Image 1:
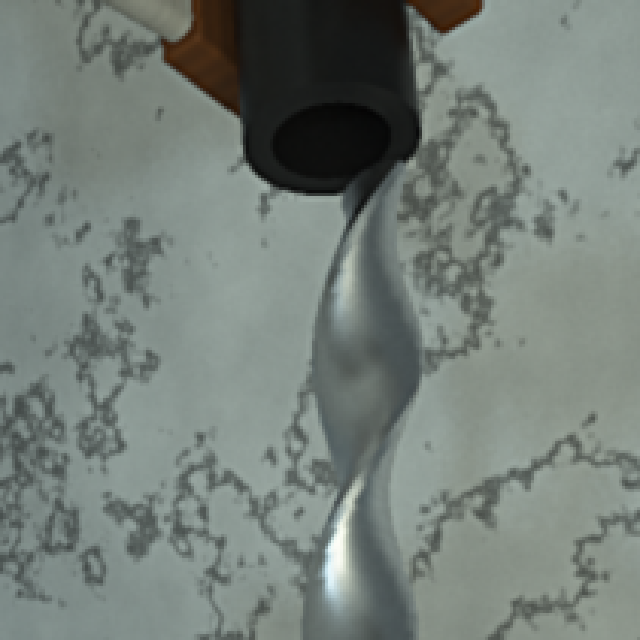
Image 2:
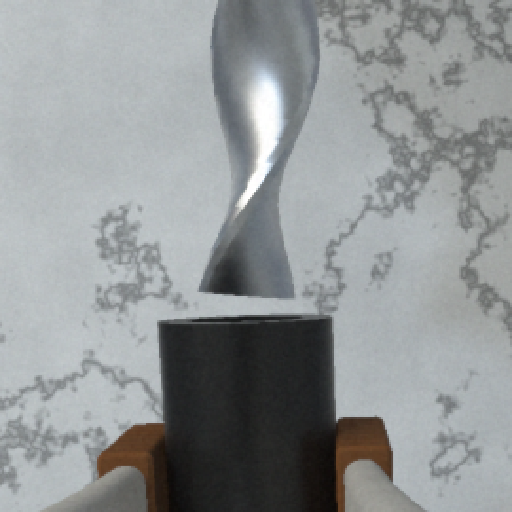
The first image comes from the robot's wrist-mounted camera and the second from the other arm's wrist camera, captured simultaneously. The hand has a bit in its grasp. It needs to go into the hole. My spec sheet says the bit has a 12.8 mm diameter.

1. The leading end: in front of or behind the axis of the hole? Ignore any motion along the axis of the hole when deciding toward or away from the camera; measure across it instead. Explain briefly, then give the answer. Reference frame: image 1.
Image 1: leading end at [373, 188], hole at [331, 141]
Image 2: leading end at [247, 294], hole at [245, 318]
Let g be the gap along the axis, d the offset away from image 1's camera, and s the offset to the right in image 1
s ≈ 4.2 mm
In image 1 it looks 5.5 mm out along the axis: 0.81 g + 0.59 d - 0.01 s = 5.5
In image 2 it looks 2.9 mm out along the axis: 1.0 g + 0.04 d + 0.03 s = 2.9
Solving: g = 2.5 mm, d = 5.9 mm
Answer: Behind

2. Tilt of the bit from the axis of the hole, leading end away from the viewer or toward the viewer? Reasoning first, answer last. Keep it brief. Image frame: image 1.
If it were straight, the bit would be seen about 55° from end-on
It's seen about 58° from end-on
Its back end leans 58 - 55 = 3° away from the viewer, so its leading end points toward the viewer
Answer: Toward

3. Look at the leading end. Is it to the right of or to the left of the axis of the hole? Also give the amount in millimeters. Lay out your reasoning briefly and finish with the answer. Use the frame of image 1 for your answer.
Leading end at [373, 188], hole at [331, 141]
Gap along the axis ≈ 2.6 mm
Pushed straight in, it lands at [371, 169]
Its miss has a component of 37.4 px to the right
Scale that way ≈ 8.81 px/mm
Offset = 37.4 / 8.81 = 4.2 mm
Answer: 4.2 mm right

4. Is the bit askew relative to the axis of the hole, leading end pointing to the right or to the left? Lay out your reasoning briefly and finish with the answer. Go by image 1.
Leading end at [373, 188]
50 mm back along its center line: [361, 603]
If it were straight, that would be at [412, 593]
The difference has a component of 52.6 px to the left
At about 9.23 px/mm, that's 52.6 / 9.23 = 5.7 mm
Its back end leans asin(5.7 / 50) = 7° that way, so its leading end points to the right
Answer: Right
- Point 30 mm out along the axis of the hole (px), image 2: [233, 44]
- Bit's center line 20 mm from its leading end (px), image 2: [260, 124]
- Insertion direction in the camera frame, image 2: [0.03, 0.98, 0.18]
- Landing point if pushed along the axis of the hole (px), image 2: [248, 315]

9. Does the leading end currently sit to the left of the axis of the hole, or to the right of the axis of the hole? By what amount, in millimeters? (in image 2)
0.3 mm right

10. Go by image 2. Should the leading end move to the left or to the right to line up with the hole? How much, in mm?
0.3 mm left

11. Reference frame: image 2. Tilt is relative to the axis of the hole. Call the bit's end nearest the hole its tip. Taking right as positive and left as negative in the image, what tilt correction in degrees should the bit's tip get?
7°

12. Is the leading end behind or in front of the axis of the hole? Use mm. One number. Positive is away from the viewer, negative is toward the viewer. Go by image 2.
7.2

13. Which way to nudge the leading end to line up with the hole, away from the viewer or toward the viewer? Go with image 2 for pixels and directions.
Toward
